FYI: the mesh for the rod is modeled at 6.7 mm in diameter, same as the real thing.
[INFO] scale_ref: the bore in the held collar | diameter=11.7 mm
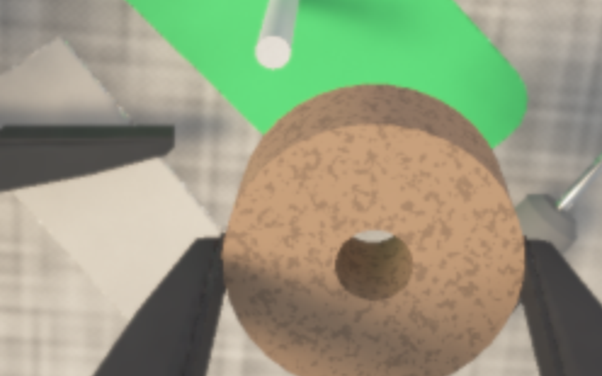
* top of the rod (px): [272, 52]
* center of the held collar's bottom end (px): [373, 210]
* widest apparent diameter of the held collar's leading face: 267 px
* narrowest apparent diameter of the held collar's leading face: 242 px
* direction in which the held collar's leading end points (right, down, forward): [-0.03, -0.28, 0.96]
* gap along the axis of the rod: 34 mm
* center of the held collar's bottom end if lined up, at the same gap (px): [258, 117]
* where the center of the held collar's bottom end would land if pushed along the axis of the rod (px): [367, 131]
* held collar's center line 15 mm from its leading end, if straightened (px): [376, 256]
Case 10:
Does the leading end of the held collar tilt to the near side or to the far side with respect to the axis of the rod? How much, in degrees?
far side, 1°
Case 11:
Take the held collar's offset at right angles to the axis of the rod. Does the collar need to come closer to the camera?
Yes.
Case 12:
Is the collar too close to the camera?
No.
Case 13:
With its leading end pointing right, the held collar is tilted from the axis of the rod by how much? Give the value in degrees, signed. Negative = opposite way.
2
